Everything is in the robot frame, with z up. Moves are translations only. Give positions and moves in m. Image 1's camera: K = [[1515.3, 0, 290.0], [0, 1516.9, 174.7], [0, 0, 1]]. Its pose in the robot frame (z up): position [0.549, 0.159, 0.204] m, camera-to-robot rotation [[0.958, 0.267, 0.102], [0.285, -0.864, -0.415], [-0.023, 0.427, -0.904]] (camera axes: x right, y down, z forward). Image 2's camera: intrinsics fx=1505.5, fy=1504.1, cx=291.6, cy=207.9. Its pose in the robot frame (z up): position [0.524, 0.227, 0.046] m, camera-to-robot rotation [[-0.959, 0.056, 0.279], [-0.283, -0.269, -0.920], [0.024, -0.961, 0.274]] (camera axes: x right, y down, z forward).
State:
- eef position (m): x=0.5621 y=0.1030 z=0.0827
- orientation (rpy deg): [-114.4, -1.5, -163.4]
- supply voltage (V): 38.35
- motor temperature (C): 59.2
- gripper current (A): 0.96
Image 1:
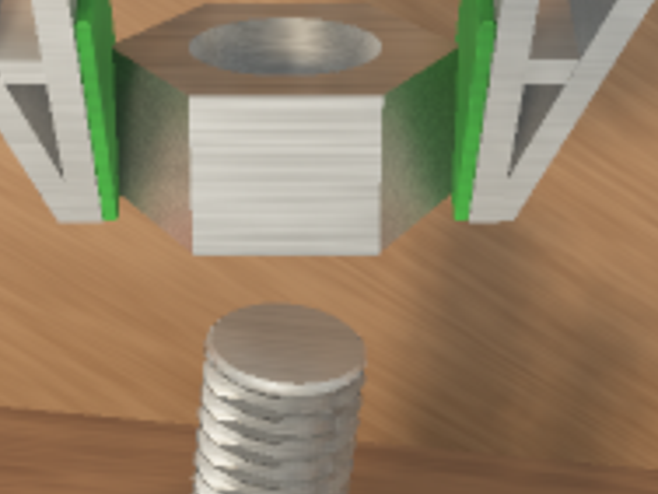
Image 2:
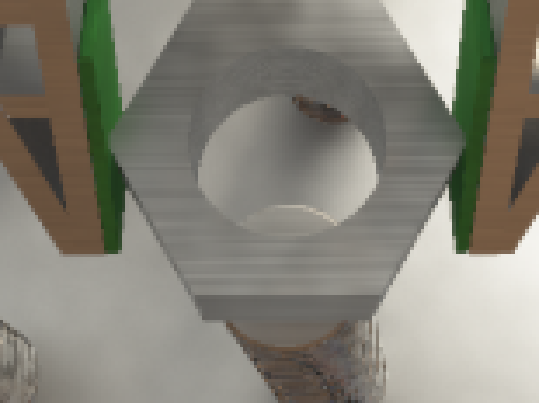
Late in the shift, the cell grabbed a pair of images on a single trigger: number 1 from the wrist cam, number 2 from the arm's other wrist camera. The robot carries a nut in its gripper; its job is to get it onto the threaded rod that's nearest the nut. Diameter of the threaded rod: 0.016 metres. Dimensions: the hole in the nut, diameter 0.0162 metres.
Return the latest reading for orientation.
[-114.4, -1.5, -163.4]
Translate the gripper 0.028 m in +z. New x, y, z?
x=0.5621 y=0.1030 z=0.1107
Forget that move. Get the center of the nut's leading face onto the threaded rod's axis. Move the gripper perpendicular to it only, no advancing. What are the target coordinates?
x=0.5638 y=0.1033 z=0.0780
